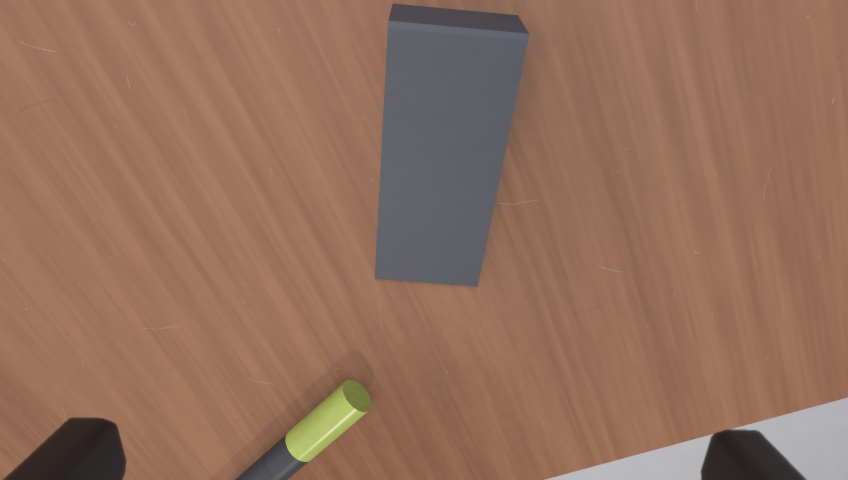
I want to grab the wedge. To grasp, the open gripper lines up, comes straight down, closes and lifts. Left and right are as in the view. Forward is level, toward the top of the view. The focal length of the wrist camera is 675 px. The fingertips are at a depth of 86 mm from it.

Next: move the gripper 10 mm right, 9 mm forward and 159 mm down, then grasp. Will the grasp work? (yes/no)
yes
